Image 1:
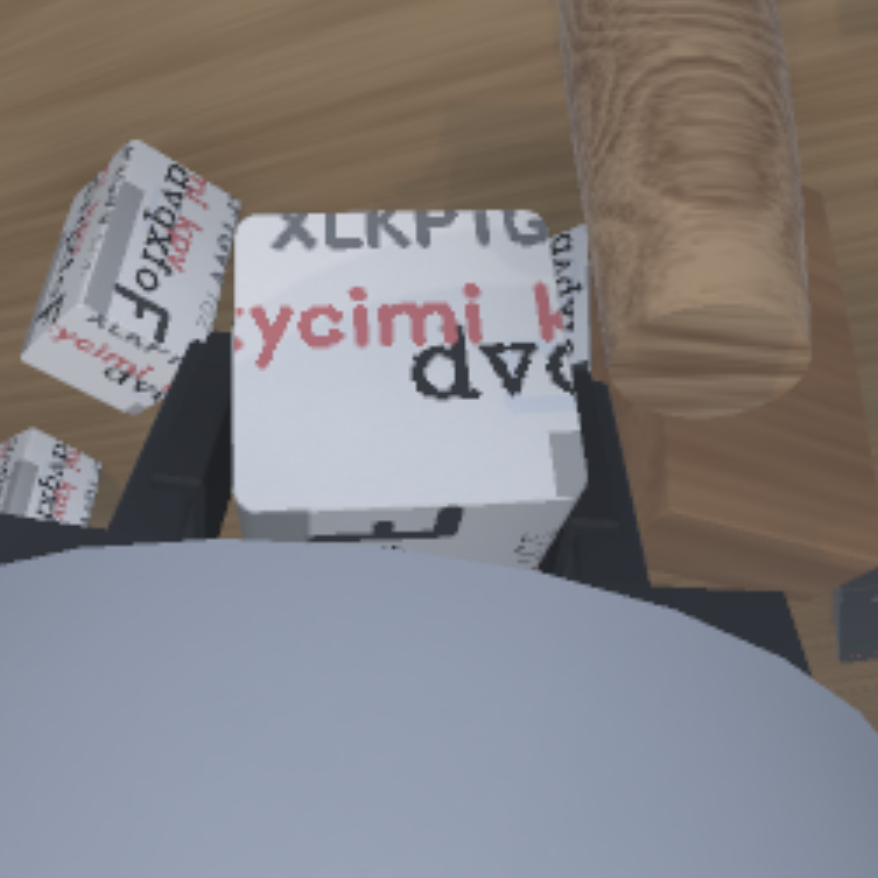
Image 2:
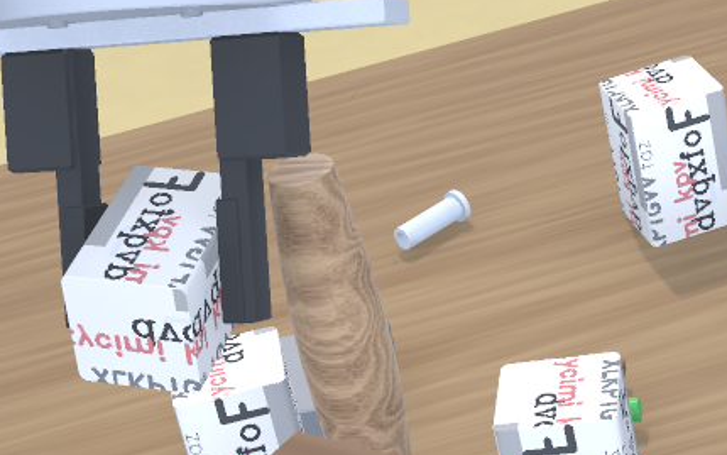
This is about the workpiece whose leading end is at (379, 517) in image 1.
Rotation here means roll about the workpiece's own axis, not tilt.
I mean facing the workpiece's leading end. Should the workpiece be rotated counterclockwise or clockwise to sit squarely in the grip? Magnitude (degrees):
9.1 deg counterclockwise
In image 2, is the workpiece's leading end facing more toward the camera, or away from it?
toward
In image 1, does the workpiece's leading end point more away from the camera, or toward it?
away
